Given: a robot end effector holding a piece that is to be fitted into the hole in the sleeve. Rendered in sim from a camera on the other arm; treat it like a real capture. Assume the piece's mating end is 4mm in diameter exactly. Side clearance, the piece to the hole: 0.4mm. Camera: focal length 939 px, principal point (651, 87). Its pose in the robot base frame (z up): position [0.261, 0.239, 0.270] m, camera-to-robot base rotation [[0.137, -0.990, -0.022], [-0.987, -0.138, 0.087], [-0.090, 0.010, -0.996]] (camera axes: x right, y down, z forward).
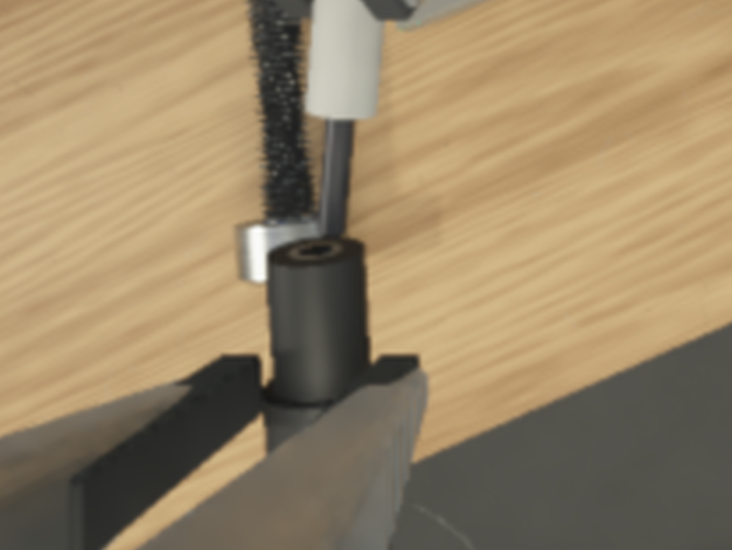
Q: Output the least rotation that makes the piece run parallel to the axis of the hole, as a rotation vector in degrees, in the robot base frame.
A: [-1, 0, 8]
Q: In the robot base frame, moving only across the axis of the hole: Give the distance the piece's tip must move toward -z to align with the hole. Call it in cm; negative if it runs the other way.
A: -0.26
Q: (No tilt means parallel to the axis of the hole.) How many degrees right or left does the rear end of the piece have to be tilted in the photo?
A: 7° left.
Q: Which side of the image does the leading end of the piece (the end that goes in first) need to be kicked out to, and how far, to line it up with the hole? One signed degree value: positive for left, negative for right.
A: -7°
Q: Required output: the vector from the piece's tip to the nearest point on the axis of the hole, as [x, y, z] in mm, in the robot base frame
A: [-0.5, 1.1, 2.6]
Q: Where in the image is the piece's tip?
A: (331, 234)
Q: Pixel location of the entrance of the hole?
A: (315, 250)
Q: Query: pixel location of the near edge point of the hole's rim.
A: (315, 256)
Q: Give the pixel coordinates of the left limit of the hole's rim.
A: (297, 252)
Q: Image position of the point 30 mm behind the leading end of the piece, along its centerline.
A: (348, 25)
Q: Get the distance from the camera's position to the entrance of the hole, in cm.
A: 14.0 cm
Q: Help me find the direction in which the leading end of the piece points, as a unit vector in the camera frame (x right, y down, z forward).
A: [-0.14, 0.98, 0.17]
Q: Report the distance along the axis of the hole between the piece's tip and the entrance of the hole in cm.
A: 0.15 cm
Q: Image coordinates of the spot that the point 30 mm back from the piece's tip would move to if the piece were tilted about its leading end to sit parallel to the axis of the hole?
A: (319, 22)
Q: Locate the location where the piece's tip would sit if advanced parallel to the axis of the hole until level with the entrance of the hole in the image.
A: (331, 245)
